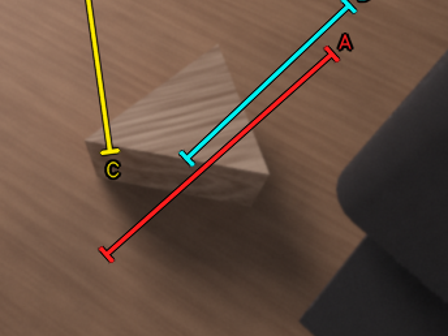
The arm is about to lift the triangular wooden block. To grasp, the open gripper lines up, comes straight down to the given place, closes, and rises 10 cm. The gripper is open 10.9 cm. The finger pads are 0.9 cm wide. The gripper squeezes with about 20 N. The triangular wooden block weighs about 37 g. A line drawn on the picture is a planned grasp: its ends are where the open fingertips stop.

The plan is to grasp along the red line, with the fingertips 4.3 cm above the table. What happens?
The fingers miss it, and close on air.
